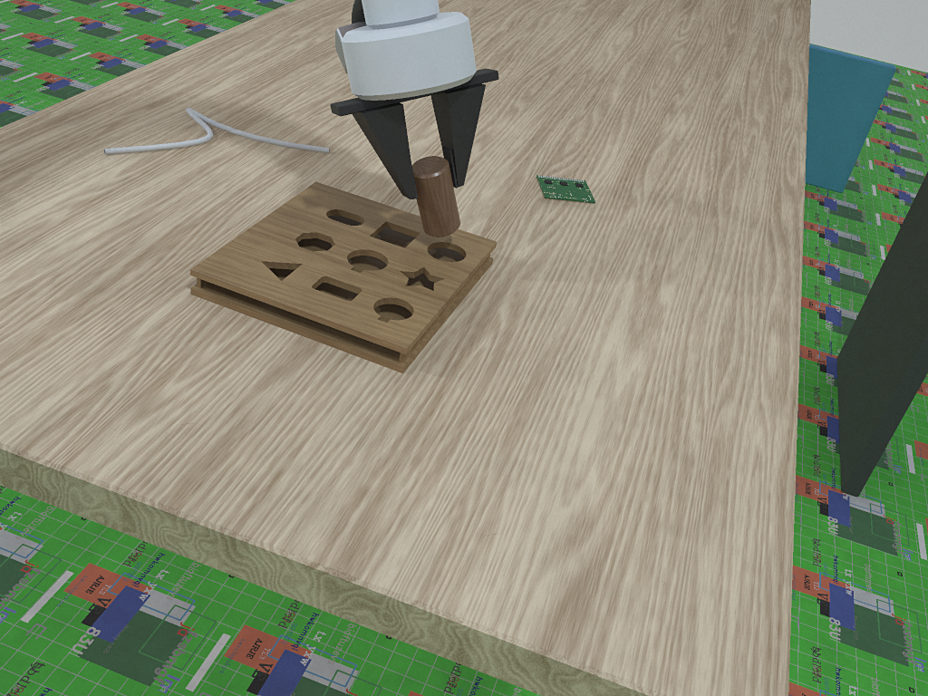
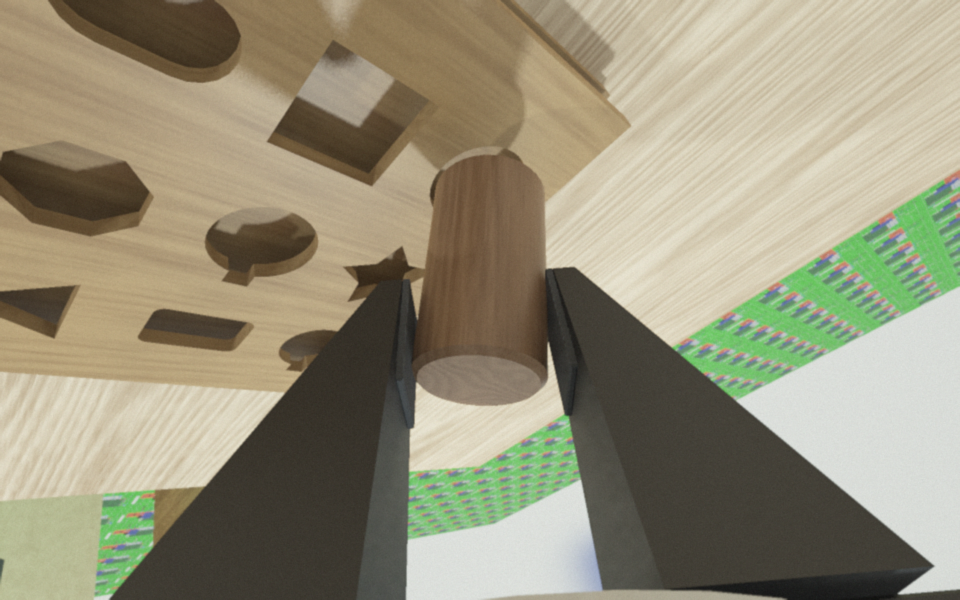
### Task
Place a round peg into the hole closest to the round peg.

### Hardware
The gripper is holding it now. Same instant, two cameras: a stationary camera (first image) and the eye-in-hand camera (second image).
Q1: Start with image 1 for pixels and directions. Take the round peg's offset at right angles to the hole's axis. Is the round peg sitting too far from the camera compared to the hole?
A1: Yes
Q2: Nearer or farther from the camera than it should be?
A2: farther
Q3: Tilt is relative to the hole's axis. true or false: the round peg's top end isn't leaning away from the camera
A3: true
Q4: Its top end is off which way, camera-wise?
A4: Toward the camera.
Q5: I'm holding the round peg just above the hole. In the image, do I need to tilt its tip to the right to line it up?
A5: No
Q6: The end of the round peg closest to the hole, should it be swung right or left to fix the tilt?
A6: It should be swung left.
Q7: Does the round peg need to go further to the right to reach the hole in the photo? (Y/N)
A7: Y
